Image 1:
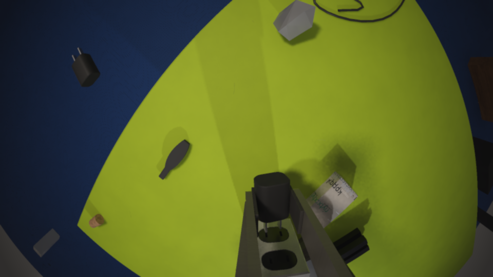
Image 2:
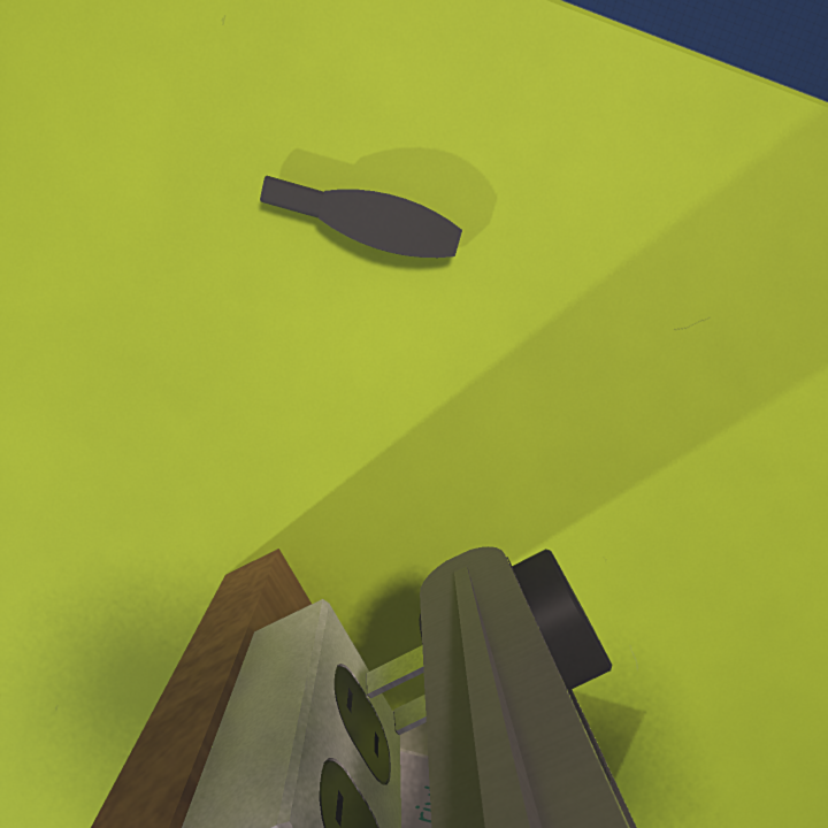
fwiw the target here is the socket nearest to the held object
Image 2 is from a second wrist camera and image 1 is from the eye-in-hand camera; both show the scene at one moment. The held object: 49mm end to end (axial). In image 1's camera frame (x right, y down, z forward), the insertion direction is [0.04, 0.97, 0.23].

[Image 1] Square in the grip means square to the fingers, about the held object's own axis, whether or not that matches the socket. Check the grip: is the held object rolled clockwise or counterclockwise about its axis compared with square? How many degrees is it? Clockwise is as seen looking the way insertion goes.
counterclockwise, 10 degrees
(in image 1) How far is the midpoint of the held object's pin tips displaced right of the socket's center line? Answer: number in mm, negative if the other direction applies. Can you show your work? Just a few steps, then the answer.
Tip at (272, 228), socket at (273, 234)
Gap along the axis ≈ 5.0 mm
Pushed straight in, it lands at (272, 233)
Its miss has a component of 1.5 px left
Scale that way ≈ 1.15 px/mm
Offset = 1.5 / 1.15 = 1.3 mm
Answer: -1.3
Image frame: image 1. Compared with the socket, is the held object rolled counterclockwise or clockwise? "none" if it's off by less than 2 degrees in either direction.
counterclockwise
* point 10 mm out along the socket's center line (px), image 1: (274, 225)
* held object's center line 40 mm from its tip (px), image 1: (271, 189)
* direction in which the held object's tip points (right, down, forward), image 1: [0.07, 0.97, 0.25]
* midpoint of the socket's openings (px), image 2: (363, 722)
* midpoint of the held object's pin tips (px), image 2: (381, 704)
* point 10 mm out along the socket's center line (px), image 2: (403, 703)
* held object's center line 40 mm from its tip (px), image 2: (541, 625)
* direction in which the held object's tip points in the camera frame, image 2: [-0.87, 0.47, 0.11]
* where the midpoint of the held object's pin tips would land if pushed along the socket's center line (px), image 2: (361, 714)
